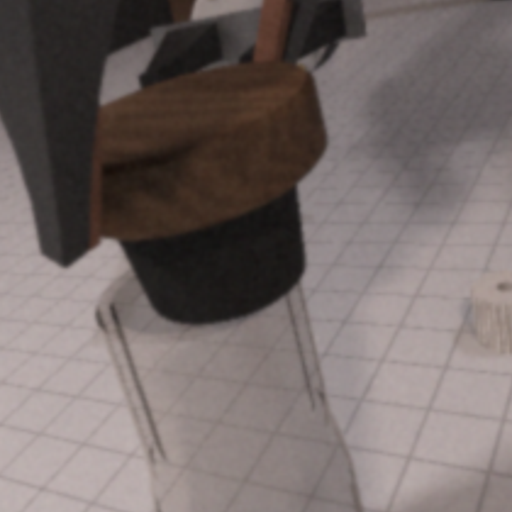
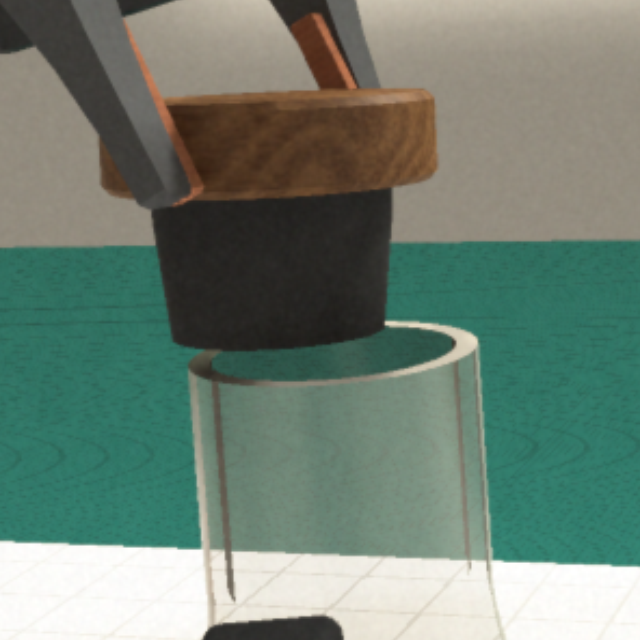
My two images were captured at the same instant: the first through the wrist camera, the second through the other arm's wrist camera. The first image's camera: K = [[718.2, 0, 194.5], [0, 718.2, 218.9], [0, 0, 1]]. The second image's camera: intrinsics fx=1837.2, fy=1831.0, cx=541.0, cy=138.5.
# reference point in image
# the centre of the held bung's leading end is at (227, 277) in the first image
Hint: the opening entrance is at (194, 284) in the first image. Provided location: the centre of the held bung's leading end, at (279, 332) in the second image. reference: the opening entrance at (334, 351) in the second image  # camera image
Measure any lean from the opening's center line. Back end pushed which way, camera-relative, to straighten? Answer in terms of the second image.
Toward the camera.
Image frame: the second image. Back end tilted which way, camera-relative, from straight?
Away from the camera.
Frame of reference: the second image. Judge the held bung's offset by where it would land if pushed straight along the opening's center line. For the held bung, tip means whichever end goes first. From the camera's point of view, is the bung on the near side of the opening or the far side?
The far side.
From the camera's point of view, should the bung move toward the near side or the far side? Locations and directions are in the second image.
Toward the near side.
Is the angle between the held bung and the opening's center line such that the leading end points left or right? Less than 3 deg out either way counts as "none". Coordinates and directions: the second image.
none
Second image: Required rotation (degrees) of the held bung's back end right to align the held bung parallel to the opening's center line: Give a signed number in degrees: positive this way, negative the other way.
-1
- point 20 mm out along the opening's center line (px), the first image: (163, 175)
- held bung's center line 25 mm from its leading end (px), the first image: (182, 134)
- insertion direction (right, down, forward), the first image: [0.25, 0.90, 0.37]
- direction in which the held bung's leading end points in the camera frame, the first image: [0.28, 0.87, 0.40]
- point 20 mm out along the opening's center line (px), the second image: (322, 189)
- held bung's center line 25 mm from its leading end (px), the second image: (269, 130)
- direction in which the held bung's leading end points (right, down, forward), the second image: [0.04, 1.00, 0.06]
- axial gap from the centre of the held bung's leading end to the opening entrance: 2.2 mm
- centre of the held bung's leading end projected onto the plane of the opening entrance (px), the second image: (280, 349)
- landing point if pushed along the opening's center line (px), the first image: (230, 289)
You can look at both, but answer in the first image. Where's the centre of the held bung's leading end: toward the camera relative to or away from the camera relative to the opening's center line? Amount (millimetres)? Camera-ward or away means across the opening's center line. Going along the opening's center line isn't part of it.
toward, 5.2 mm
